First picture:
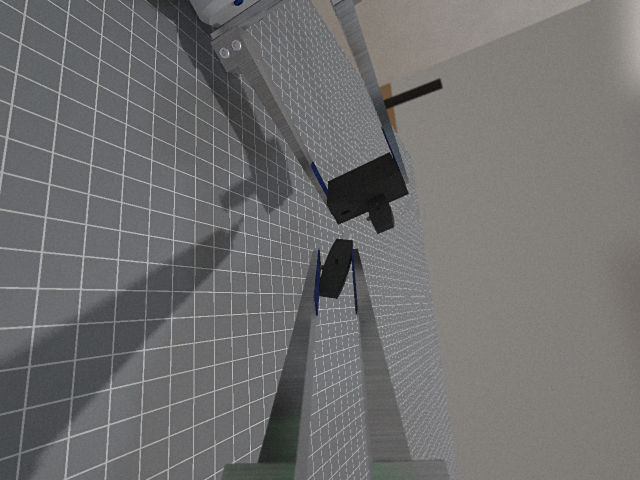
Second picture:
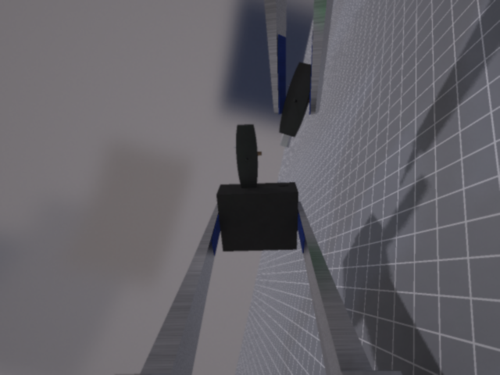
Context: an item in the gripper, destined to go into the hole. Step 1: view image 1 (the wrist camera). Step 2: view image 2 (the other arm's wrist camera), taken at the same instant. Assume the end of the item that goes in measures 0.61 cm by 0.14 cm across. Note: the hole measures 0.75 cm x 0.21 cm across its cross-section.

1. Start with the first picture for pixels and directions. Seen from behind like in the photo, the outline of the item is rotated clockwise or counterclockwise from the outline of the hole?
clockwise
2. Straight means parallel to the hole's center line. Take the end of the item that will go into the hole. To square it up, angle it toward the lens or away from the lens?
Away from the lens
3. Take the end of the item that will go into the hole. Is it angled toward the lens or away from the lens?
Toward the lens
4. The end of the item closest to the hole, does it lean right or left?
It leans right.
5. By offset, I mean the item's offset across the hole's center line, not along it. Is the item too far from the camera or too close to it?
Too far from the camera, by 1.3 mm.
